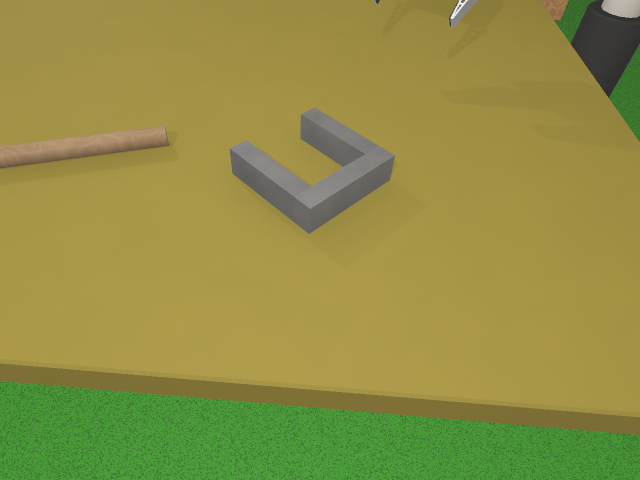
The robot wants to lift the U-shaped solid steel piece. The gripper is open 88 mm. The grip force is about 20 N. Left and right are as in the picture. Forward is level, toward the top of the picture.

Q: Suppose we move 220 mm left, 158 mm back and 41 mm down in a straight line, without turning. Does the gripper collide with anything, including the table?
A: No
